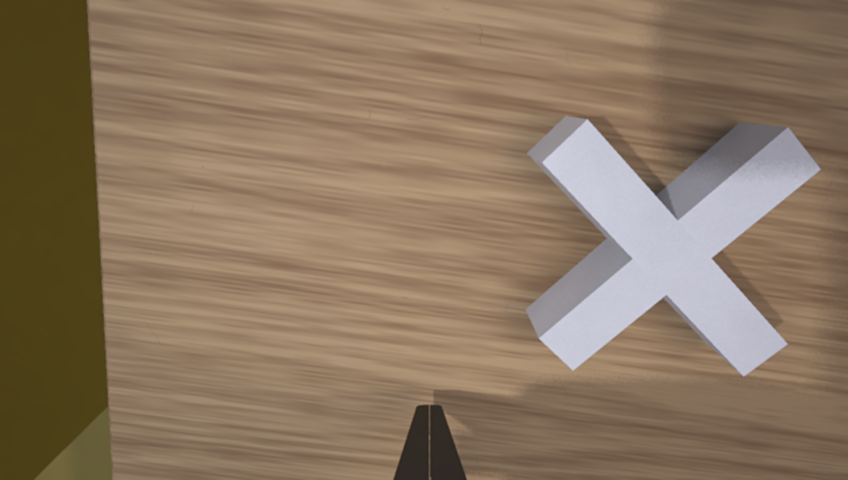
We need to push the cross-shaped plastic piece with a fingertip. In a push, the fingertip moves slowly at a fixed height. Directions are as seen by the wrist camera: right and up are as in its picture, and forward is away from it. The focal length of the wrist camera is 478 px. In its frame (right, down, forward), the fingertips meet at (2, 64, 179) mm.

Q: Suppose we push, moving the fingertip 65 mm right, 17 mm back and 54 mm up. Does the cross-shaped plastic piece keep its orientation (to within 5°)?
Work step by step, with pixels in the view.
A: The push goes from (429, 410) to (622, 268).
In the view, it goes mostly right.
The center of mass is at (655, 247).
The push's line passes through the center of mass.
Pushing right, through the center of mass, slides it with almost no turn.
Answer: Yes.
